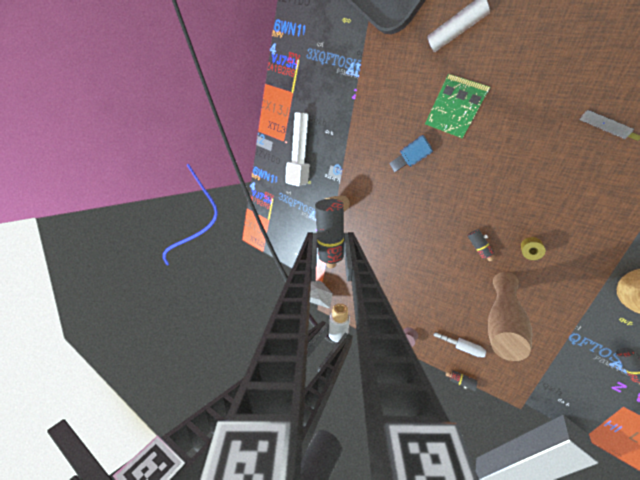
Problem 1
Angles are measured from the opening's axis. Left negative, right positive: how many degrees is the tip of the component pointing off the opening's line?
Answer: 4°

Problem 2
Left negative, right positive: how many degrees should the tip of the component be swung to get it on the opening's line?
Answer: -4°

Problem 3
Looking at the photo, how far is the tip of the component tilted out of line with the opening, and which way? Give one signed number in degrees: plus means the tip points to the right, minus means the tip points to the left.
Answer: 4°

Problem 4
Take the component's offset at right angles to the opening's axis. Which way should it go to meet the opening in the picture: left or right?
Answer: Right

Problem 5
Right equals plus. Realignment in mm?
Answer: 6.7 mm

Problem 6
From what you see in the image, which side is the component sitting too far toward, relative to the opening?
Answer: The left

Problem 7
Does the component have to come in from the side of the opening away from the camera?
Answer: Yes

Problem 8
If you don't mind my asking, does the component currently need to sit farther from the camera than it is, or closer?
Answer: closer
